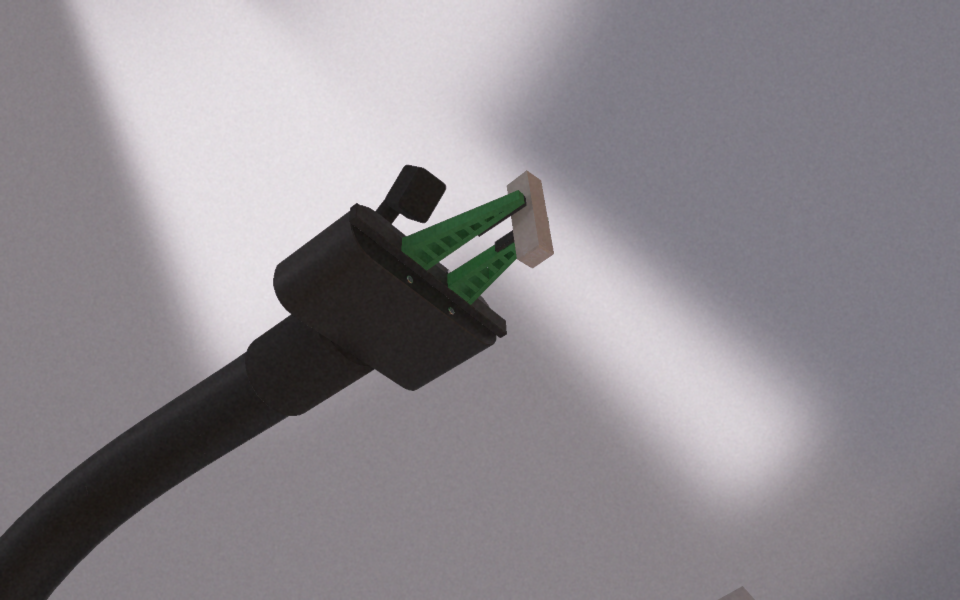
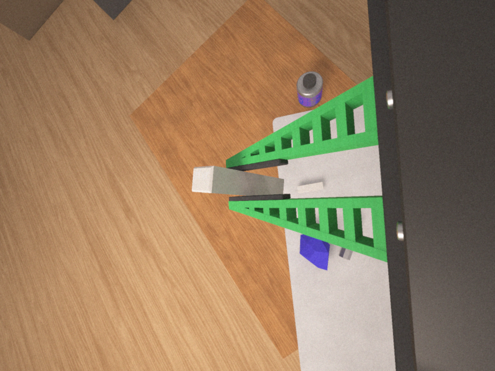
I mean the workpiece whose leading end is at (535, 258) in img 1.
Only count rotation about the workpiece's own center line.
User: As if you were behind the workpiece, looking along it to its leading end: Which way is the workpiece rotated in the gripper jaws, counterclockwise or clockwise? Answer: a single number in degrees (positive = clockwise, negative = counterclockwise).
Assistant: 5
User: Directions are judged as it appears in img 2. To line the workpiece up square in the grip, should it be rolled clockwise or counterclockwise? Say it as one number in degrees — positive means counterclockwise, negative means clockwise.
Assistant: 5
